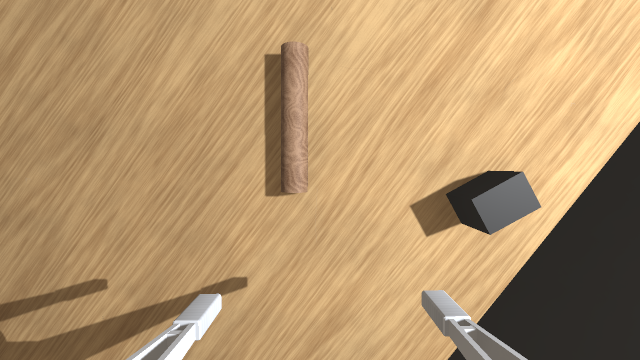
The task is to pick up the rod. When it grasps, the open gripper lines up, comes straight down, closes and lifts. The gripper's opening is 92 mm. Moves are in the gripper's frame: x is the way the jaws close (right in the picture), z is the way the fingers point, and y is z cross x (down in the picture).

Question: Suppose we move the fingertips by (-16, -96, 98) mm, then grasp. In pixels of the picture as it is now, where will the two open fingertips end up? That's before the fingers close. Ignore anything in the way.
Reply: (242, 125) and (355, 124)

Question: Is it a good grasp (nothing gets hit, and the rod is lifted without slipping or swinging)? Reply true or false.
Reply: false
